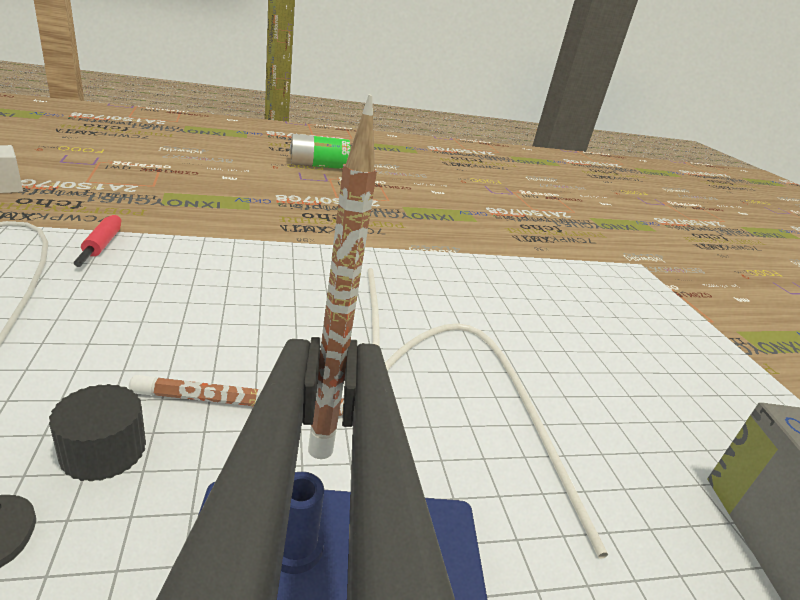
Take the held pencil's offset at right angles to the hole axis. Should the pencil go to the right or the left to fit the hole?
It should go to the left.
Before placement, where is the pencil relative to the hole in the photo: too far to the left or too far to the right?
It's too far to the right.
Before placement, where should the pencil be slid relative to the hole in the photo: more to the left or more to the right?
It should be slid more to the left.
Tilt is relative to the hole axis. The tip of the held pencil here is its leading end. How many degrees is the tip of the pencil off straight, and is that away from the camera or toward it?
2°, toward the camera
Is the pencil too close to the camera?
No.
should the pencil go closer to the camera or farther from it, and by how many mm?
closer to the camera, 8 mm
